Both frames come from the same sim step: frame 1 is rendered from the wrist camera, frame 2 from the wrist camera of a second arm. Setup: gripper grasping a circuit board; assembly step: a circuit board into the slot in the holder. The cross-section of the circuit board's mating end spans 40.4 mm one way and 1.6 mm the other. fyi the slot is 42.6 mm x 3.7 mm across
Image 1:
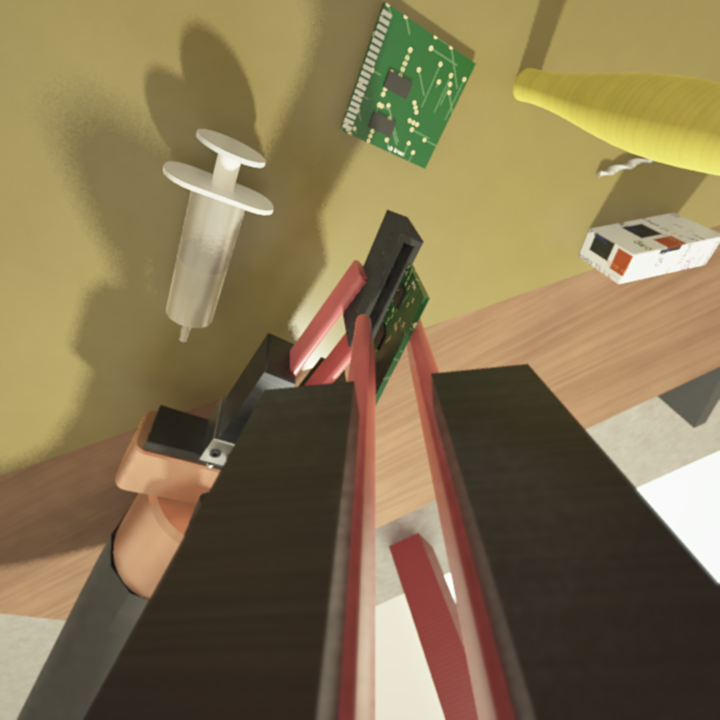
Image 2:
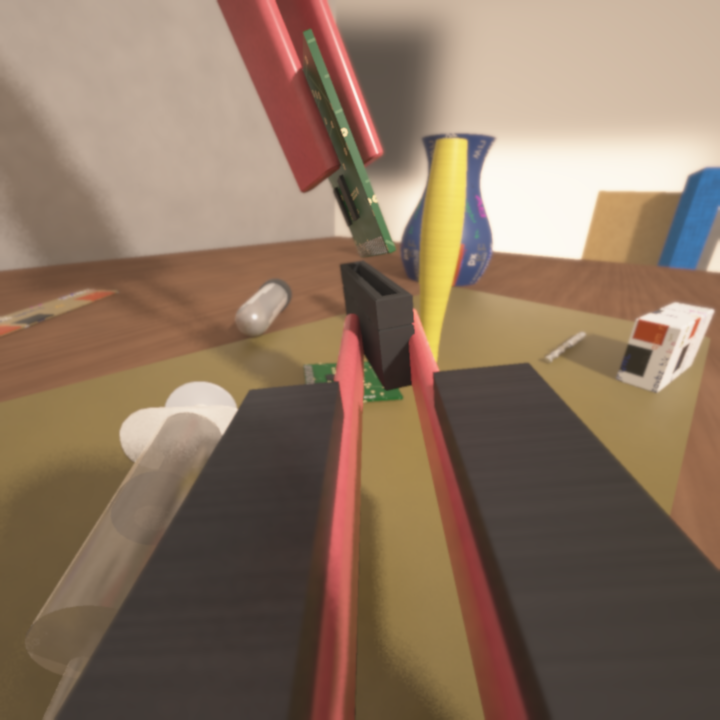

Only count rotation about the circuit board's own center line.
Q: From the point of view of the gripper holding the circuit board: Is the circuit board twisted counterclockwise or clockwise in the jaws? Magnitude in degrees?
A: 30° clockwise
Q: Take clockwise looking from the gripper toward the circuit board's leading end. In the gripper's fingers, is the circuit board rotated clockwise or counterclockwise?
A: Clockwise
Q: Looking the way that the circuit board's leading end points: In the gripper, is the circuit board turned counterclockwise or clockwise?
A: Clockwise
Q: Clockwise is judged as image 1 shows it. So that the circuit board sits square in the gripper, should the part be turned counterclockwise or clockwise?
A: Counterclockwise
